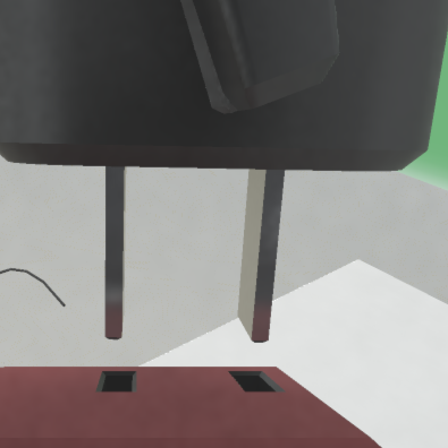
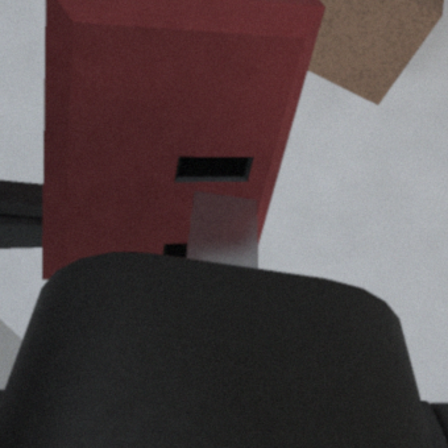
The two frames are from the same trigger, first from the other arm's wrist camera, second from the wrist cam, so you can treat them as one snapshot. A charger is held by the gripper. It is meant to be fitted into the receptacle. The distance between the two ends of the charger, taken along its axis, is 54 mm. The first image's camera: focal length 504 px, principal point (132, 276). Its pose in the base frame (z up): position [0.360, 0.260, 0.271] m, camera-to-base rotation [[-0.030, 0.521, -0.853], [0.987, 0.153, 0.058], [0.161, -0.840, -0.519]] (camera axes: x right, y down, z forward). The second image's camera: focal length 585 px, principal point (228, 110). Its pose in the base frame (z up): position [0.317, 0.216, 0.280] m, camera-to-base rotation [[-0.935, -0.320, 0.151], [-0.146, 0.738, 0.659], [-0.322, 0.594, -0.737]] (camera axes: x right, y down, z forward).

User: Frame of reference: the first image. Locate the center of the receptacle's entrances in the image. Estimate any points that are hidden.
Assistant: (185, 380)

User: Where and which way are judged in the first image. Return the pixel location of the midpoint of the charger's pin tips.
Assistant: (183, 329)

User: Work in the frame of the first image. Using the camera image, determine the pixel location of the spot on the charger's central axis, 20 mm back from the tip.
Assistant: (194, 103)

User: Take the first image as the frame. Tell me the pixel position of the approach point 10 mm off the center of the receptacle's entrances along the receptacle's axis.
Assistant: (185, 273)

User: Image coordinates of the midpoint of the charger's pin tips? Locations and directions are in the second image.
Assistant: (214, 242)

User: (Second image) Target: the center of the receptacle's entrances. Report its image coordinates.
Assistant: (205, 213)

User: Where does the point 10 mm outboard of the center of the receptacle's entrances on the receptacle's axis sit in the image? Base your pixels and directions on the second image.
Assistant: (223, 282)

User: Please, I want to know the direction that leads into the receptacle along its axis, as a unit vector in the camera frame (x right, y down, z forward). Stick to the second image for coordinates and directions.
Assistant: [-0.21, -0.55, 0.81]

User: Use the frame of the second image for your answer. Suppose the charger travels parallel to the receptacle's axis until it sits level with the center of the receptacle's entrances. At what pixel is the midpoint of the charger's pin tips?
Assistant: (206, 211)

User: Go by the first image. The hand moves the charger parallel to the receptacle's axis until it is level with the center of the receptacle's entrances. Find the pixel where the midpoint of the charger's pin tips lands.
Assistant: (183, 380)

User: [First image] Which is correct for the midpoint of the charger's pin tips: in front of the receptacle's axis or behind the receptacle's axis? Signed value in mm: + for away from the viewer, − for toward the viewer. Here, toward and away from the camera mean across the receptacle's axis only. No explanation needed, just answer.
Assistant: 0.1

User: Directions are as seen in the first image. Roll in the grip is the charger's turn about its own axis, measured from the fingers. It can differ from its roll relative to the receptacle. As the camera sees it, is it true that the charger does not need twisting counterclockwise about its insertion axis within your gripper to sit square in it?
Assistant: No

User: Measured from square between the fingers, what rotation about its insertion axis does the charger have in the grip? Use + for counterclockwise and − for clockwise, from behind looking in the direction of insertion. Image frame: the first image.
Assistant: -10°

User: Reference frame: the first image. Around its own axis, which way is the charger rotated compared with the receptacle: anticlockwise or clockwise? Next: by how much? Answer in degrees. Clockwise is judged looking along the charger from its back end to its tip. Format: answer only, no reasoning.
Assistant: 0 degrees

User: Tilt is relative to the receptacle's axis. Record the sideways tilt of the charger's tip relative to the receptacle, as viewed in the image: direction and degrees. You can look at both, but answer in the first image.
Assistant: Left, 3°

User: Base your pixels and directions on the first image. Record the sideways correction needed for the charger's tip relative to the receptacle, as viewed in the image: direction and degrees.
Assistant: Right, 3°

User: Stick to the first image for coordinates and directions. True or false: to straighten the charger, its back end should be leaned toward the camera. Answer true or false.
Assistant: false

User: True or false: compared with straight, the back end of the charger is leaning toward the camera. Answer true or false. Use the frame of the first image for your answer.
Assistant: true
